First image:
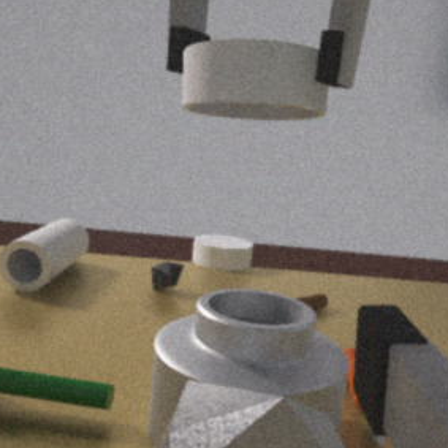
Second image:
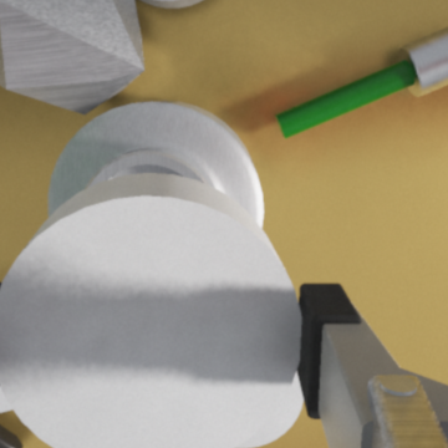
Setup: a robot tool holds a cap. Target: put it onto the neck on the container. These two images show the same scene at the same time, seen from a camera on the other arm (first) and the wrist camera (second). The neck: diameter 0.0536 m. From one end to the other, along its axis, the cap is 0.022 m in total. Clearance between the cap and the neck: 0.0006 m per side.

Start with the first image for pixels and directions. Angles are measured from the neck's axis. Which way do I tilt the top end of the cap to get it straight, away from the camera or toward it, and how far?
Toward the camera, 5 degrees
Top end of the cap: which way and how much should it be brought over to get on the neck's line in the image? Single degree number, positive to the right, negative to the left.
4°
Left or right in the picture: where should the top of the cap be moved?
Right
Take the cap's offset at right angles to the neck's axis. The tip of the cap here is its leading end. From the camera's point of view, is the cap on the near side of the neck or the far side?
The far side.
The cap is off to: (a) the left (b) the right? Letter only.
a
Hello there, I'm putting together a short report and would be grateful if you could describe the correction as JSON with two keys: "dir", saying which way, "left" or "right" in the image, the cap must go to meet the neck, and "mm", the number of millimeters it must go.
{"dir": "right", "mm": 11.5}
